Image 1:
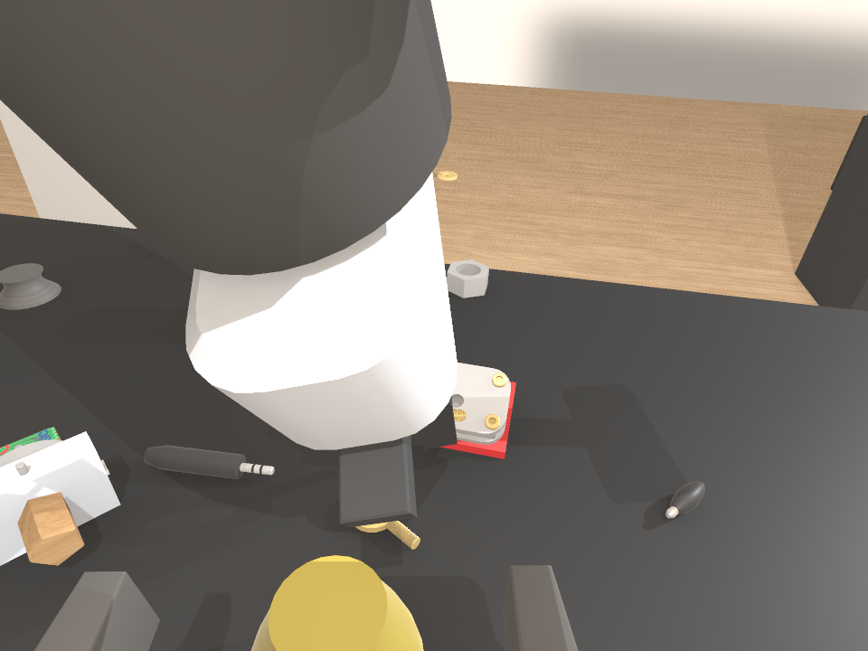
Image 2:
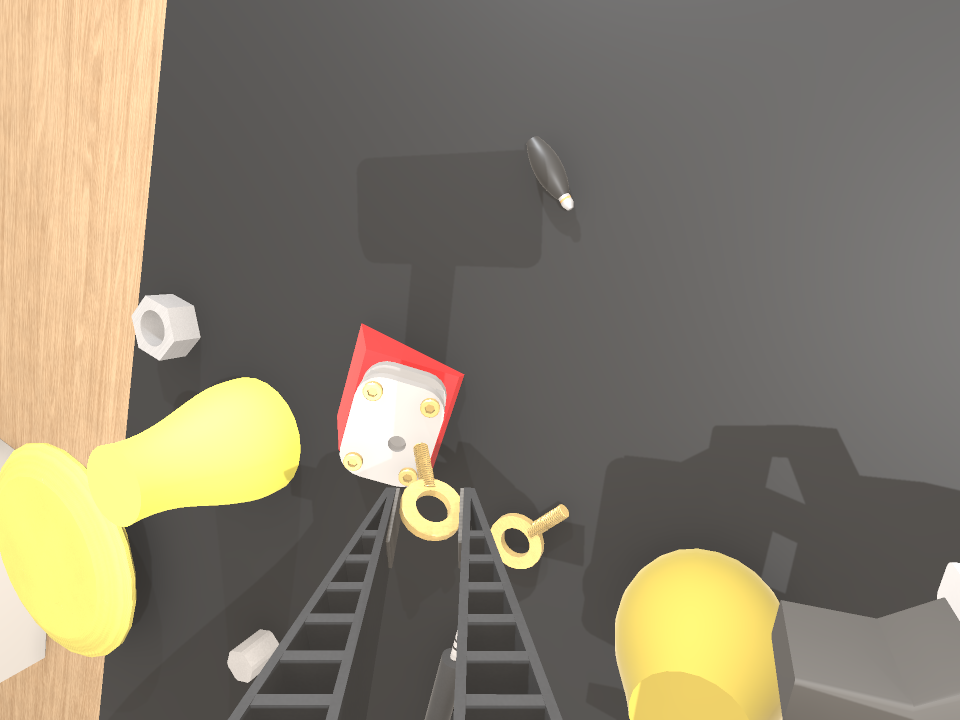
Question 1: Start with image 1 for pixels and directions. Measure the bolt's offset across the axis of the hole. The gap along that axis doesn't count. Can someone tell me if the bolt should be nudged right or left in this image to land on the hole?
It should be nudged left.

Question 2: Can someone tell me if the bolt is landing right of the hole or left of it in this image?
It's landing right of it.

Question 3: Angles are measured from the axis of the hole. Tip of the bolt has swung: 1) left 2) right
2

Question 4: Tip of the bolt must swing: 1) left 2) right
1

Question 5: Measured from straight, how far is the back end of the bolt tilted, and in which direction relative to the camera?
15°, toward the camera

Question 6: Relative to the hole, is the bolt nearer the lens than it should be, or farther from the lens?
Nearer

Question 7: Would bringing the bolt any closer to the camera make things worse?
Yes

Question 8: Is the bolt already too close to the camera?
Yes
